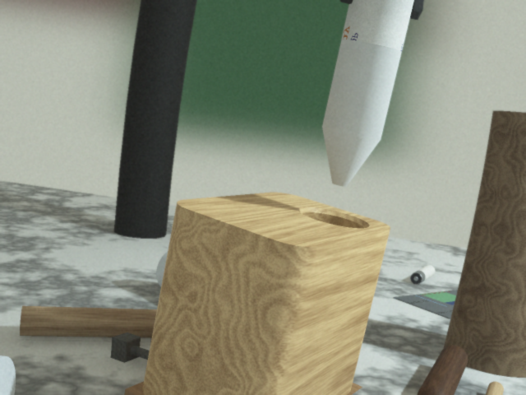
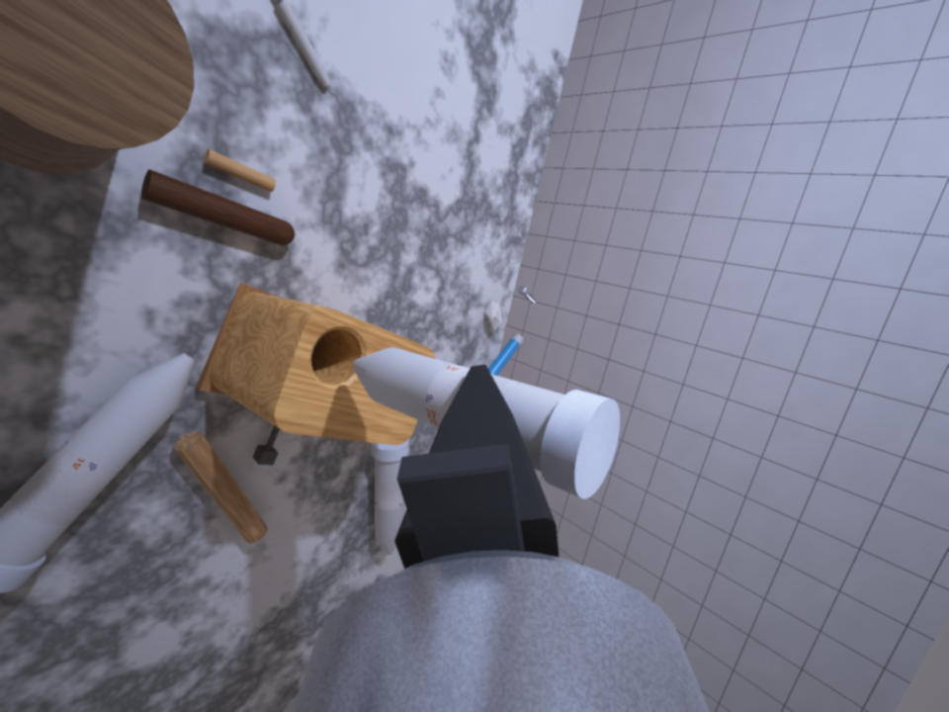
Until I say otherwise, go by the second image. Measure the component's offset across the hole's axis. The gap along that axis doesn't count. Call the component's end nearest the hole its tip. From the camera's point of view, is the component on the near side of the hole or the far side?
The far side.
